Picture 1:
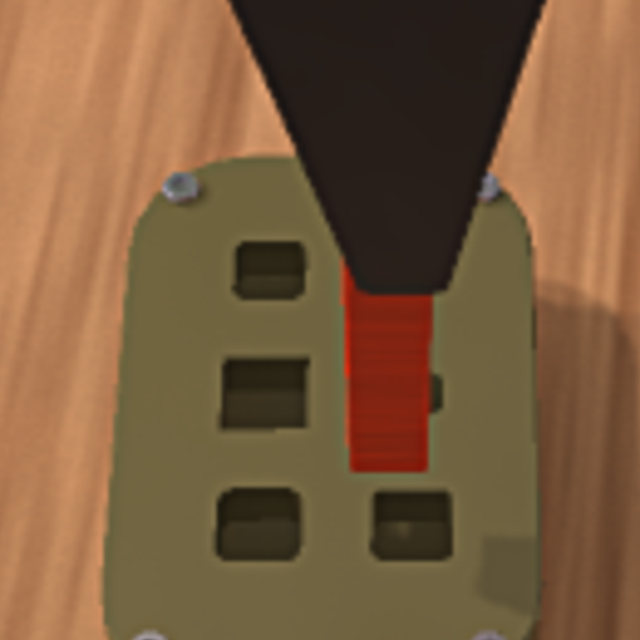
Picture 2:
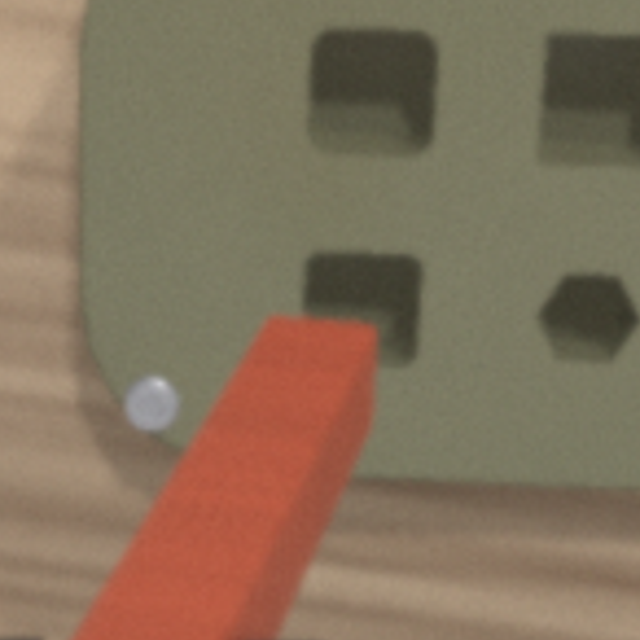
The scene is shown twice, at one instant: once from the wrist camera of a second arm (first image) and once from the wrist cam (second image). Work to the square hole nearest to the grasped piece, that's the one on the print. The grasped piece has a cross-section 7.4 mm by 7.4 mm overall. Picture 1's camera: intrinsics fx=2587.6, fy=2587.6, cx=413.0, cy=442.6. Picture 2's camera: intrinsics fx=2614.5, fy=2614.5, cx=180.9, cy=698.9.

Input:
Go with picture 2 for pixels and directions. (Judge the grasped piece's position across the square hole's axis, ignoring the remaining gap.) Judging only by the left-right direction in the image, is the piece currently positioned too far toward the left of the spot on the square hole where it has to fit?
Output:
Yes
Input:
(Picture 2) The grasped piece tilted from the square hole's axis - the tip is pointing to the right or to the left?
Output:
right
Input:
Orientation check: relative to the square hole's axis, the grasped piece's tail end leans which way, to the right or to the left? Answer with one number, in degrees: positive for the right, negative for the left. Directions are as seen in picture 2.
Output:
-9
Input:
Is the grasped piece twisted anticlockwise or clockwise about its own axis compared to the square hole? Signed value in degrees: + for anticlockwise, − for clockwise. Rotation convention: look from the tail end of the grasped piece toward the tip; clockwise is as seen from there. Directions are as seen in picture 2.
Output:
0
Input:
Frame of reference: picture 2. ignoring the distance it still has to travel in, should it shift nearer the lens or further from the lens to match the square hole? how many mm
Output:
further from the lens, 2.0 mm
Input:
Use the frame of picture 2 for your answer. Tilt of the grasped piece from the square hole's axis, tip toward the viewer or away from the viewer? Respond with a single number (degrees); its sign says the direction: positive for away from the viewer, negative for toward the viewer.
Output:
-1
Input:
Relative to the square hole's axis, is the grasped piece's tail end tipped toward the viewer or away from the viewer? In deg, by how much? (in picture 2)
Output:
away, 1°
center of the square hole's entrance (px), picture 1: [412, 524]
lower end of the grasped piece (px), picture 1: [388, 437]
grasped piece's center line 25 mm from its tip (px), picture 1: [388, 316]
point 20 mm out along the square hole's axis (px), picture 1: [410, 414]
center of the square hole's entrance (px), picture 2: [361, 309]
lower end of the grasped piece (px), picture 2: [318, 374]
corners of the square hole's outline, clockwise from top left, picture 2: [305, 250], [423, 255], [416, 368], [300, 363]
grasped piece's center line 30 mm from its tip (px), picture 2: [221, 560]
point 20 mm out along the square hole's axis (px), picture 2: [359, 405]
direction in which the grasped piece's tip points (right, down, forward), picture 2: [0.22, -0.44, 0.87]
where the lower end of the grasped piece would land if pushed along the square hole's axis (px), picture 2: [324, 281]
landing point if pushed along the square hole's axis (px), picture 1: [392, 547]
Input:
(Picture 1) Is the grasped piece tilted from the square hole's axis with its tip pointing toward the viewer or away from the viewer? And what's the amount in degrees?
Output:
away, 9°
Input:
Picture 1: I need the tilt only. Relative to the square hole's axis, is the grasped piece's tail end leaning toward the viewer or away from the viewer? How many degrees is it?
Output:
toward, 9°
